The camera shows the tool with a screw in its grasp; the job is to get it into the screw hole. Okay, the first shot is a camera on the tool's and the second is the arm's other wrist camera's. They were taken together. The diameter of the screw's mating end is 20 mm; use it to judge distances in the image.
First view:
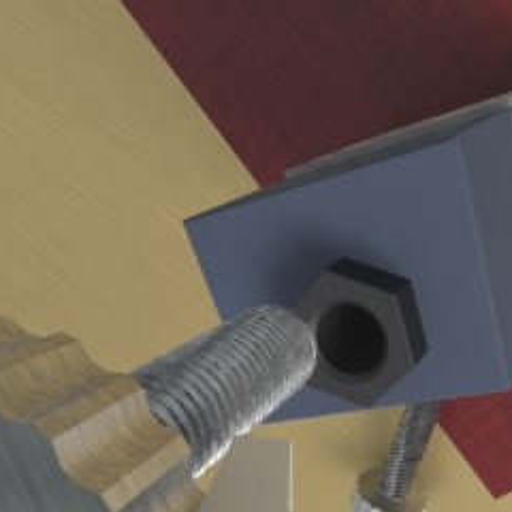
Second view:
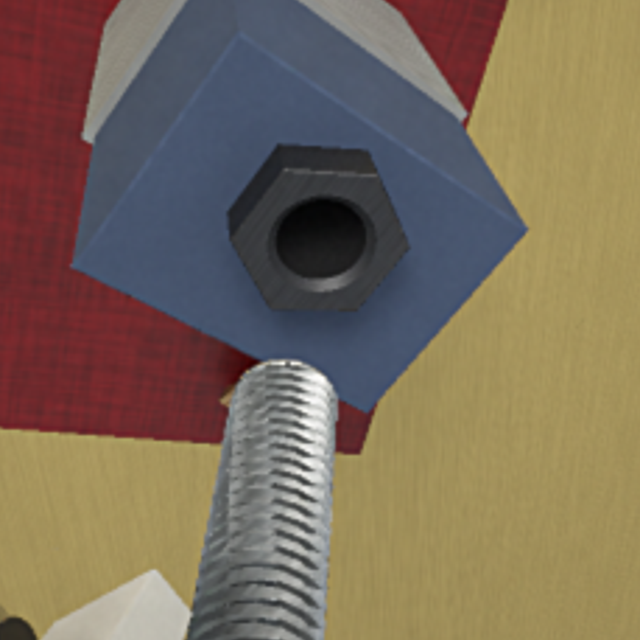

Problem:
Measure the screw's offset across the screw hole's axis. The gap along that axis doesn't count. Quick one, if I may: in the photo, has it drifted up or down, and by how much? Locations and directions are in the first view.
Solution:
Up, 15 mm

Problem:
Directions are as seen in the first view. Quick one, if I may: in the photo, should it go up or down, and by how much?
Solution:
Down, 15 mm

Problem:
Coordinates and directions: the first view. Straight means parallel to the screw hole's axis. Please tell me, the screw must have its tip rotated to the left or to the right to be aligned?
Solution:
To the right.

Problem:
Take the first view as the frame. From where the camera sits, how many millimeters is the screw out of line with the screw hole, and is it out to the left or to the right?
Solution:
1 mm, to the right

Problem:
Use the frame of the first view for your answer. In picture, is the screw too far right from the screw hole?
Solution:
Yes

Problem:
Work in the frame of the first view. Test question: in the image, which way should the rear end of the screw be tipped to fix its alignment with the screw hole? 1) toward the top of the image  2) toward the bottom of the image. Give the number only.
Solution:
2
